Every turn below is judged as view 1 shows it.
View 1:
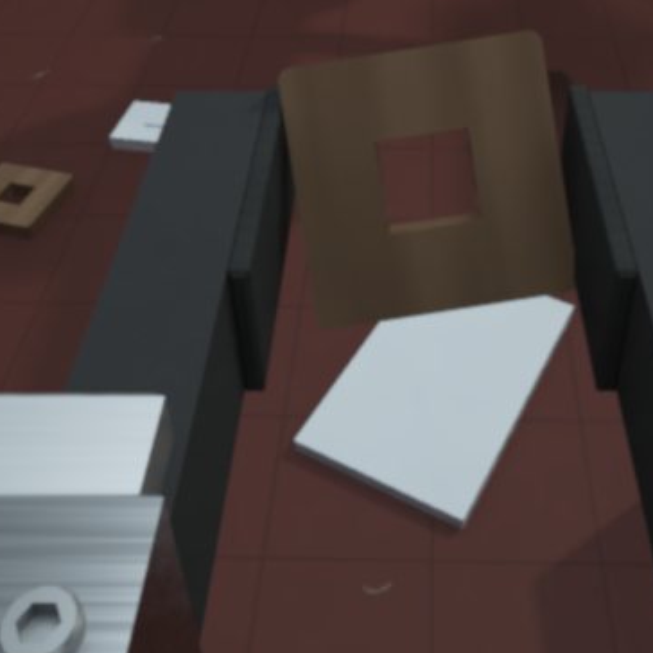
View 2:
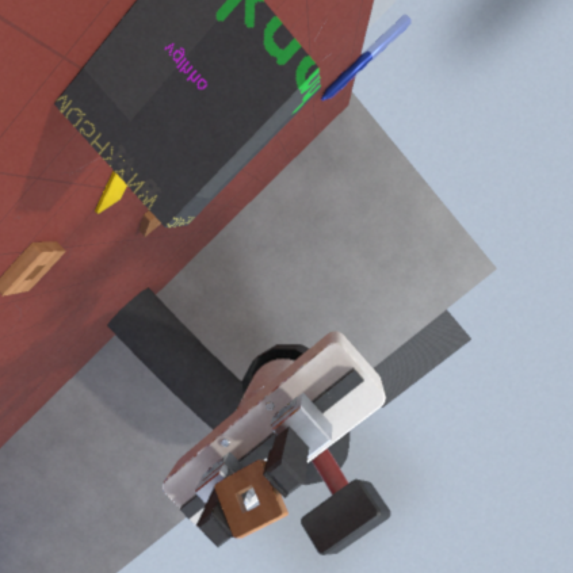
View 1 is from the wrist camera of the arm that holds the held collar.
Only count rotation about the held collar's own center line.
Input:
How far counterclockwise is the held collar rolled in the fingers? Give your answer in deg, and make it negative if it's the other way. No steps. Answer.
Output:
+9
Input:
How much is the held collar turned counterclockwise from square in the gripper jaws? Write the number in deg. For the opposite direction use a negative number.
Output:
+9
